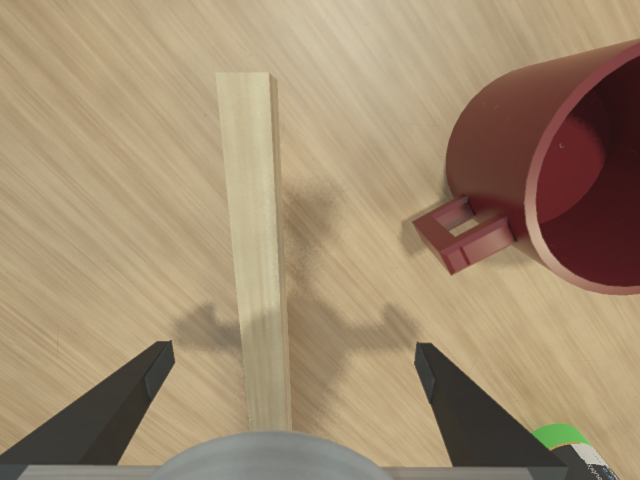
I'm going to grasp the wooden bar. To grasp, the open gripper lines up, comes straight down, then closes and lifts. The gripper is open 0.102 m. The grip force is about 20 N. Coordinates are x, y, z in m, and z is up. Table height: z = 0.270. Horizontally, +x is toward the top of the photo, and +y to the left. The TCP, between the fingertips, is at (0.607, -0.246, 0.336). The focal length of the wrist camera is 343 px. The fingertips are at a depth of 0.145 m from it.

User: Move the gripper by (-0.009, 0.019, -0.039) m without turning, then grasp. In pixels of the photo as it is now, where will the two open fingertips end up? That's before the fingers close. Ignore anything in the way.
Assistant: (169, 317) and (359, 318)

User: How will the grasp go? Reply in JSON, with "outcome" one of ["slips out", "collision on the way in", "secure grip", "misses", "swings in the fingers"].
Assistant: {"outcome": "secure grip"}

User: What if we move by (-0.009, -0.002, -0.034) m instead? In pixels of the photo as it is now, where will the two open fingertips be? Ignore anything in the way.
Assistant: (205, 325) and (400, 326)

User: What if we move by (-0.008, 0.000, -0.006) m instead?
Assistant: (181, 357) and (410, 359)
